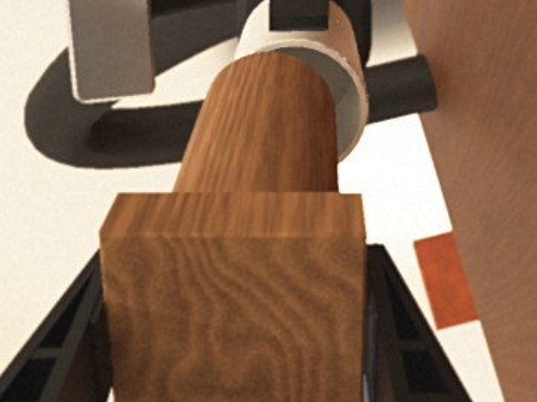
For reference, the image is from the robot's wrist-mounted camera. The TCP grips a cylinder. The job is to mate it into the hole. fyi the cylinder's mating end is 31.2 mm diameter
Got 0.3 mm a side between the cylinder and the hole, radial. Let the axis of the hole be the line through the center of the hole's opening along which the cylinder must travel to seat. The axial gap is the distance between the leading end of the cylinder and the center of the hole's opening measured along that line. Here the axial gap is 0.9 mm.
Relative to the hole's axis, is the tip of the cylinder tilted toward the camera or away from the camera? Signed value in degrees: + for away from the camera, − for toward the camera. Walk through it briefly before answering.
If it were straight, the cylinder would be seen about 19° from end-on
It's seen about 22° from end-on
Its back end leans 22 - 19 = 3° away from the camera, so its tip points toward the camera
=> -3

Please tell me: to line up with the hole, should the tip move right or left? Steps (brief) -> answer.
Tip at (269,114), hole at (294,110)
Gap along the axis ≈ 0.9 mm
Pushed straight in, it lands at (269,113)
Its miss has a component of 24.5 px left
Scale that way ≈ 4.21 px/mm
Offset = 24.5 / 4.21 = 5.8 mm
=> right

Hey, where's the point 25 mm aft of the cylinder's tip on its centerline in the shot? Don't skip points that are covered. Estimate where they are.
(263,158)

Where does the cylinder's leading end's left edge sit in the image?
(203,107)

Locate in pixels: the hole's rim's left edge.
(228,104)

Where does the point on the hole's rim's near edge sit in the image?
(301,46)

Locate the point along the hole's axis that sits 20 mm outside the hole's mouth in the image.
(293,140)
